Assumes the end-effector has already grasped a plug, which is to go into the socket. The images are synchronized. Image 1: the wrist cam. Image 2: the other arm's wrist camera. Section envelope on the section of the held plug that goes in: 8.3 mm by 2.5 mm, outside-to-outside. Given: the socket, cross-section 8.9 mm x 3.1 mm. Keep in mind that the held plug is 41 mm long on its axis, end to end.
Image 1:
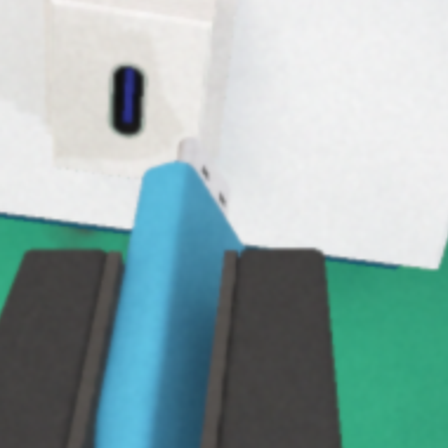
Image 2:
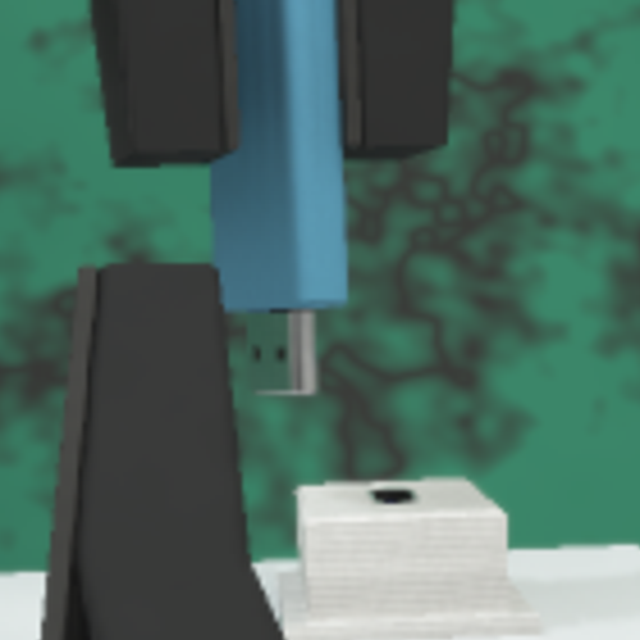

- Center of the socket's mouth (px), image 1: (127, 101)
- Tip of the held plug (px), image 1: (205, 166)
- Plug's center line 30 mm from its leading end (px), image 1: (170, 409)
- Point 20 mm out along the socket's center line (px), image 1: (98, 236)
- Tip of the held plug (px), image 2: (283, 394)
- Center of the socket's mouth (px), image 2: (393, 496)
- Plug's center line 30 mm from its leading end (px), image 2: (268, 27)
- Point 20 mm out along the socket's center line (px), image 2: (383, 255)
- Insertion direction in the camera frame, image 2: [0.04, 1.00, 0.06]
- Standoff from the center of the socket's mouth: 8.9 mm
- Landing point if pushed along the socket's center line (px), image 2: (288, 501)
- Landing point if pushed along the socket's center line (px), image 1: (213, 110)
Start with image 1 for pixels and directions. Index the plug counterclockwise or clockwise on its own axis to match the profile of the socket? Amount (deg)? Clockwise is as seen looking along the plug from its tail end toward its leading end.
Clockwise, 30.9°
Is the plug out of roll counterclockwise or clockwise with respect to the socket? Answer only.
Counterclockwise
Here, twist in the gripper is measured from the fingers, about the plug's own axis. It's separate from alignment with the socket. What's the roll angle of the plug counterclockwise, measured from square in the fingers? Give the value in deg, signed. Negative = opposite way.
+19.9
